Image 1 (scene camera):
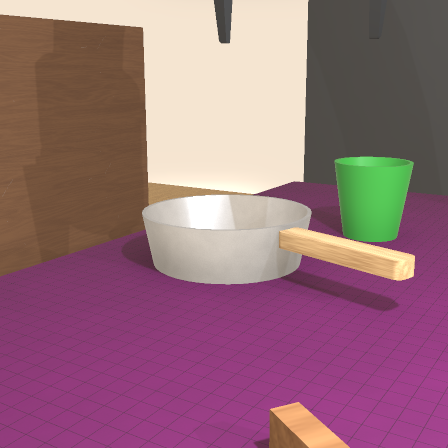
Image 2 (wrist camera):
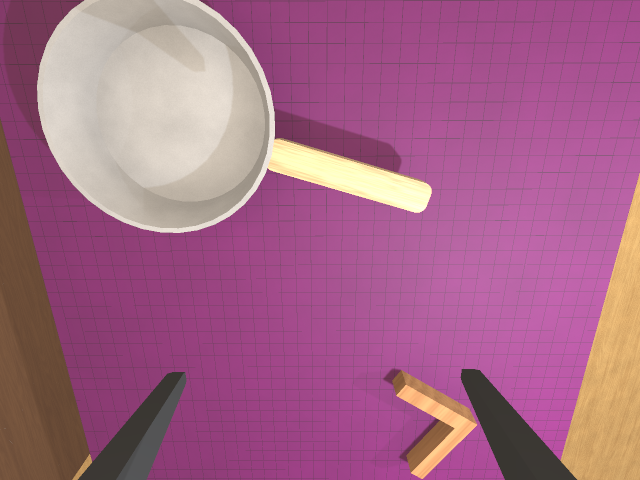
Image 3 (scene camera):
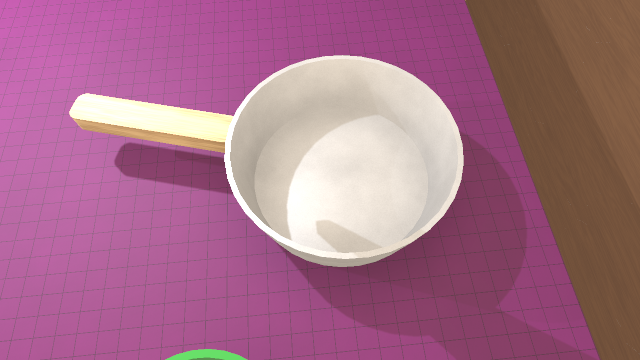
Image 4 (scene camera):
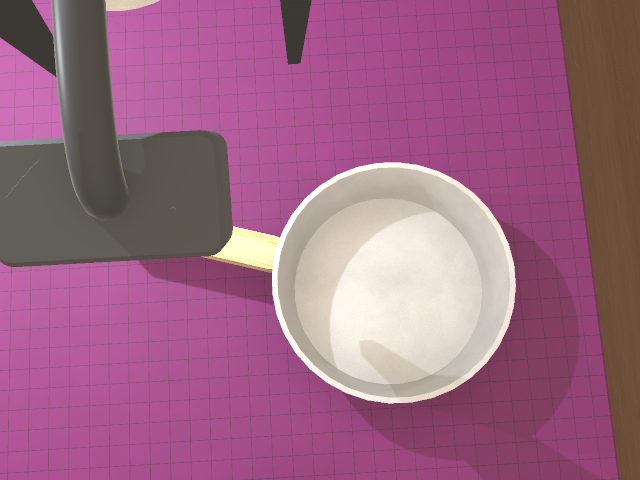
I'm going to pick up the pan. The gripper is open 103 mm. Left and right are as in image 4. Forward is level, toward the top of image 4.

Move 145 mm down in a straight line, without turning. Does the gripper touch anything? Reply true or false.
false
